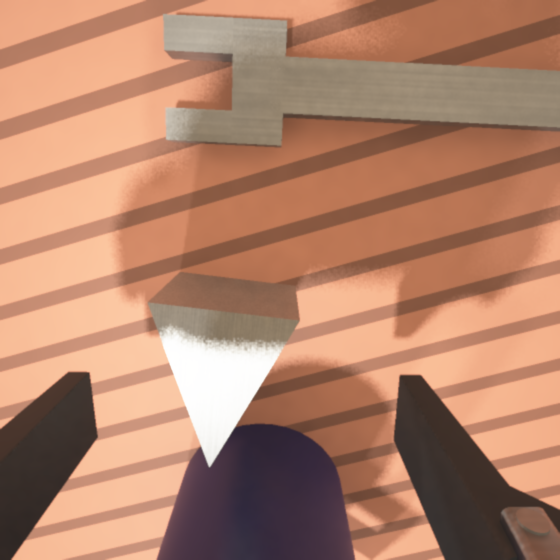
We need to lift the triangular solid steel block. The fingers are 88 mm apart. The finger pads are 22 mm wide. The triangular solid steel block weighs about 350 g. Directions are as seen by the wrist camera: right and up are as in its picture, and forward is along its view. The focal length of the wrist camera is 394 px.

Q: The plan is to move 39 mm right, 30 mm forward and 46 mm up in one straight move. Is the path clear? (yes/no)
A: no

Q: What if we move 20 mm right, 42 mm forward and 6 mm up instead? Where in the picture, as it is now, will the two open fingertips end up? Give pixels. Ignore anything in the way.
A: [194, 357] and [415, 359]

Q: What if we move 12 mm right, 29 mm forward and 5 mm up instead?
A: [163, 365] and [404, 367]

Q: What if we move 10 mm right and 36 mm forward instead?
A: [164, 375] and [394, 377]

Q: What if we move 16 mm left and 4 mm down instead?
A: [39, 418] and [341, 421]

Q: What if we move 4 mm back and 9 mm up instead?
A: [87, 377] and [400, 380]

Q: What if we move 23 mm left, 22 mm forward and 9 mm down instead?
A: [56, 410] and [310, 412]
